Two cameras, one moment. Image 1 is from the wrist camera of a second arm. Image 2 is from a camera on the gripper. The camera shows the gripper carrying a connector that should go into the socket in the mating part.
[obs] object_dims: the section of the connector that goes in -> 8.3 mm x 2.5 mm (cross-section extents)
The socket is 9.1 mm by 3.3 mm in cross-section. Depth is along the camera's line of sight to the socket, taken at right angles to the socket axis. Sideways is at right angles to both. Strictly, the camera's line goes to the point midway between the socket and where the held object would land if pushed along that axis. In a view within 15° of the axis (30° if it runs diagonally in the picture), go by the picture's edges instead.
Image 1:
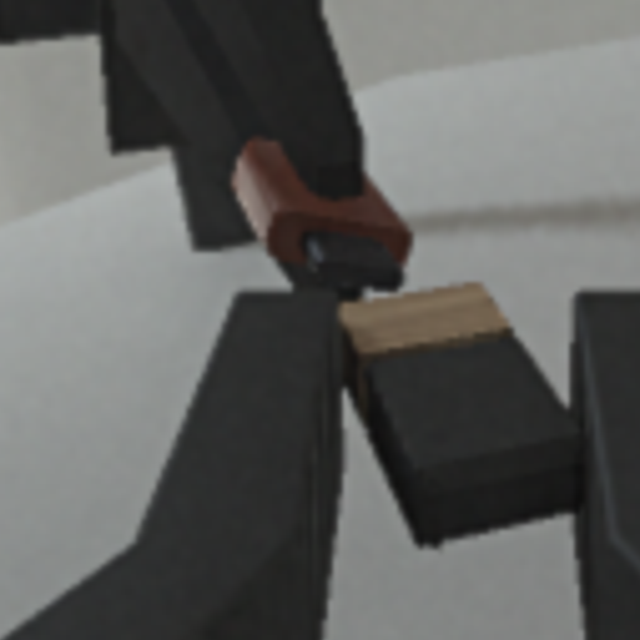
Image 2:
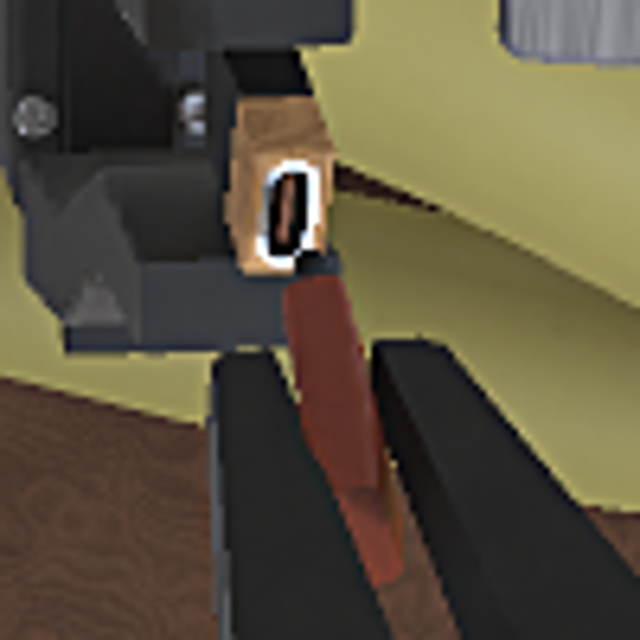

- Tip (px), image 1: [361, 276]
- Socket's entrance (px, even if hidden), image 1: [409, 325]
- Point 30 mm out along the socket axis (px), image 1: [324, 174]
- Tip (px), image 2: [316, 285]
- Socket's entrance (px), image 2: [288, 214]
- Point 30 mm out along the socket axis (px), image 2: [365, 454]
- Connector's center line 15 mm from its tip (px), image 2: [339, 405]
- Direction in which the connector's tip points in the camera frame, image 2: [-0.01, -0.64, 0.76]
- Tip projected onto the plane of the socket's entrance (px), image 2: [300, 234]
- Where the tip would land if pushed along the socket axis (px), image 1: [383, 316]
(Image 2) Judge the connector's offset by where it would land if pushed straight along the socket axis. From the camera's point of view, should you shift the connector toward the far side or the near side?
The near side
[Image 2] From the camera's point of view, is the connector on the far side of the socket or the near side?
The far side
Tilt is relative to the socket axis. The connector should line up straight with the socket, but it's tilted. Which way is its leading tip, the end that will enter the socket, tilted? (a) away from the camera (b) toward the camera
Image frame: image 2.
a
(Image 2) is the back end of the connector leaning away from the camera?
no
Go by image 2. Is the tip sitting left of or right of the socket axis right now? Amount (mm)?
0.4 mm right
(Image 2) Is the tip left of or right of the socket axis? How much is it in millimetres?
0.4 mm right
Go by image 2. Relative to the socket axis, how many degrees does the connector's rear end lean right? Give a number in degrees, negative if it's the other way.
-4
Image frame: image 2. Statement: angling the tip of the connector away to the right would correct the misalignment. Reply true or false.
false
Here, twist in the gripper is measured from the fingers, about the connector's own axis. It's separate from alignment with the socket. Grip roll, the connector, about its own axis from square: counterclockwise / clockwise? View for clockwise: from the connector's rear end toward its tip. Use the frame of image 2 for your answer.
Counterclockwise
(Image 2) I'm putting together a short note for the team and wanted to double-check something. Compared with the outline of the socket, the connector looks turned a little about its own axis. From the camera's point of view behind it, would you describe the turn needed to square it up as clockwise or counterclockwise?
Clockwise
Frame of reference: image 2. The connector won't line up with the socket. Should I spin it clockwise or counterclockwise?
Spin it 19° clockwise.
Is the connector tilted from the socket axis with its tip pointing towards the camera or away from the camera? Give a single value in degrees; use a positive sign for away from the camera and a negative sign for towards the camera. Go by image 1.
-4
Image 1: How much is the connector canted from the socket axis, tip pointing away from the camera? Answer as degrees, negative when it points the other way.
-4
